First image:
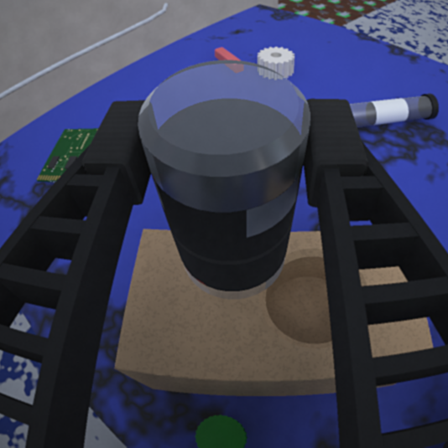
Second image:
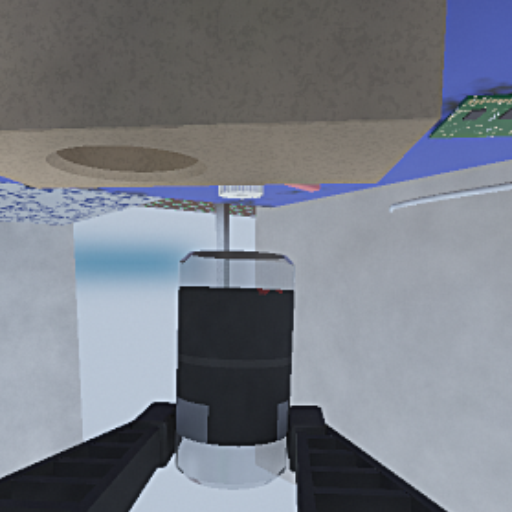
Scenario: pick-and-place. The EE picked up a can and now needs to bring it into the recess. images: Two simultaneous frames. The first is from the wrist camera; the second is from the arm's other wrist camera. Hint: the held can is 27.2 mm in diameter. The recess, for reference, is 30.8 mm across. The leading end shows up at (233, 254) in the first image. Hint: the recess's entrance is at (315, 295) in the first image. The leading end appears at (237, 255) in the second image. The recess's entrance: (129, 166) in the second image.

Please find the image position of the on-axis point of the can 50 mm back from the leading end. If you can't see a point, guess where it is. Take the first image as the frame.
(223, 107)
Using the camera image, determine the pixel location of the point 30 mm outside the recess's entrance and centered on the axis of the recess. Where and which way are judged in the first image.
(331, 247)
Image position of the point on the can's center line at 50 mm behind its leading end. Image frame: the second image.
(231, 463)
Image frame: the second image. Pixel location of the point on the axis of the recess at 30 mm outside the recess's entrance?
(133, 300)
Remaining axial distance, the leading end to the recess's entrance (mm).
19.7 mm
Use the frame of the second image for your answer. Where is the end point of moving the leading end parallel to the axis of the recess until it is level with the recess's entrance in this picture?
(237, 168)
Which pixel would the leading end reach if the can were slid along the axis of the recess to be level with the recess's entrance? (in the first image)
(238, 284)
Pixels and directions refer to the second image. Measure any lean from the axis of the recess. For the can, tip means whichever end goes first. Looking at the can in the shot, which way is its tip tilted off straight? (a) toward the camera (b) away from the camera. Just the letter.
b
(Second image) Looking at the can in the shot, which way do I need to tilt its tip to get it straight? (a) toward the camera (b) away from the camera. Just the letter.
a
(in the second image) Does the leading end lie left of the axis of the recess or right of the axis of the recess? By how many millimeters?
right, 24.3 mm
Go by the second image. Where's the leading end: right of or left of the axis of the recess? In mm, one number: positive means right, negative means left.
24.3
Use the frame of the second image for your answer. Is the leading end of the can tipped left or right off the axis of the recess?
right
